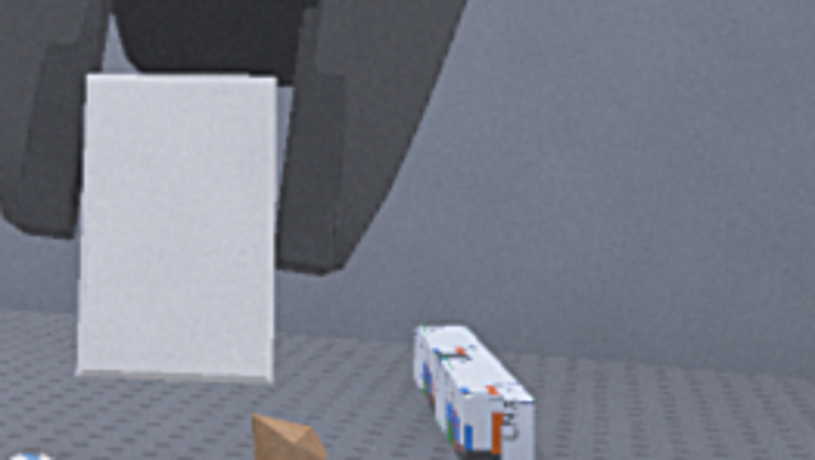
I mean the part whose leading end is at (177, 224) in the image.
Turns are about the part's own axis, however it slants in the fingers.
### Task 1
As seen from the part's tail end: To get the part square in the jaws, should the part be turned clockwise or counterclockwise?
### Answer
Counterclockwise

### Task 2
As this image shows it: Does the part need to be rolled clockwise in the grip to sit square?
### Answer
Yes

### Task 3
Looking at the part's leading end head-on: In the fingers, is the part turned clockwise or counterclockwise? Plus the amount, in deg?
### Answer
Counterclockwise, 7°

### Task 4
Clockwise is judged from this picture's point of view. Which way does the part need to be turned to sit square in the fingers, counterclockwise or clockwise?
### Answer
Clockwise
